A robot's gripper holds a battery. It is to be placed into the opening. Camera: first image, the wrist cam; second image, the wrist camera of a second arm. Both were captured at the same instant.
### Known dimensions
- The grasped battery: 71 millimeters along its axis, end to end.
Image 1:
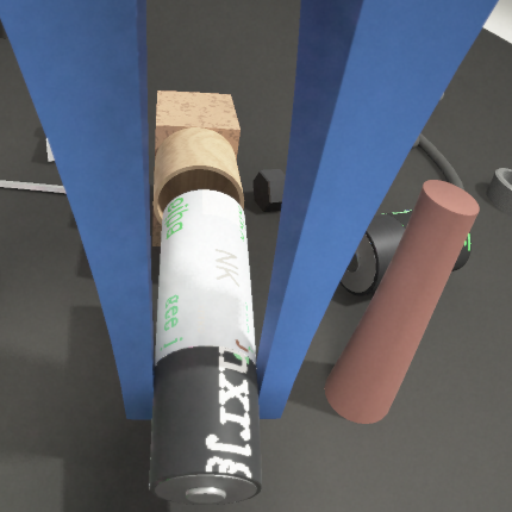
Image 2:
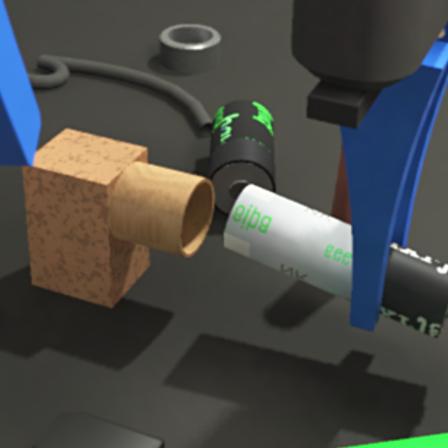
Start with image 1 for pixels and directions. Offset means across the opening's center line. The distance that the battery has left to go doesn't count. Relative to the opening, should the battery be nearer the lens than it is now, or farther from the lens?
Farther
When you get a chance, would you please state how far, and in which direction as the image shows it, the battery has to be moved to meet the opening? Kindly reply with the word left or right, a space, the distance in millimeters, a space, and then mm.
left 1 mm
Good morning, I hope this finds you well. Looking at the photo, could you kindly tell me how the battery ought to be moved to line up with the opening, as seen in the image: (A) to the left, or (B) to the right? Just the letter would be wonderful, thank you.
A
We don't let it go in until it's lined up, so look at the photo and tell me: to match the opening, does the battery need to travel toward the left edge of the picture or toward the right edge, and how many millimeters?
Toward the left edge, 1 mm
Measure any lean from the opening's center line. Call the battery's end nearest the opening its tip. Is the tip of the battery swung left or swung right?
It's swung right.
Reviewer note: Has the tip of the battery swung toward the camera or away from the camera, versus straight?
The tip has swung 8.8° toward the camera.
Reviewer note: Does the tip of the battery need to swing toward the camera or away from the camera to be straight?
The tip needs to swing 8.8° away from the camera.
